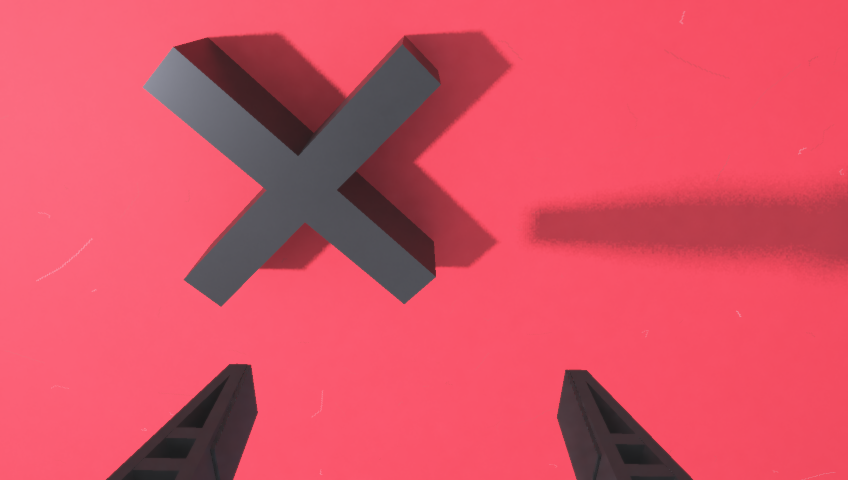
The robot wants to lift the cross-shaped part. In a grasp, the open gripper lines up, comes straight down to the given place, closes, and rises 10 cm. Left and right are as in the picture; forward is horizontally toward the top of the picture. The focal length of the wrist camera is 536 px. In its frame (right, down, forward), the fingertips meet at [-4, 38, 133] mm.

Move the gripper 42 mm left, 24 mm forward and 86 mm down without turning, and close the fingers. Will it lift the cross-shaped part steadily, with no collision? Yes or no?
Yes

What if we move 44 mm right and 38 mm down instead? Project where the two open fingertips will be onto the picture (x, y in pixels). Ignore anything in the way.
[428, 304] and [670, 308]

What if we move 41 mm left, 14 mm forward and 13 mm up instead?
[33, 382] and [391, 388]

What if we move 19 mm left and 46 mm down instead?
[235, 292] and [469, 296]

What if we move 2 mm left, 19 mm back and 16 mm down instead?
[273, 402] and [535, 406]

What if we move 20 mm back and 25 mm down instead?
[286, 385] and [533, 389]

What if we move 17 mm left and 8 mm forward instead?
[180, 364] and [495, 369]

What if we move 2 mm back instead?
[256, 396] and [559, 401]
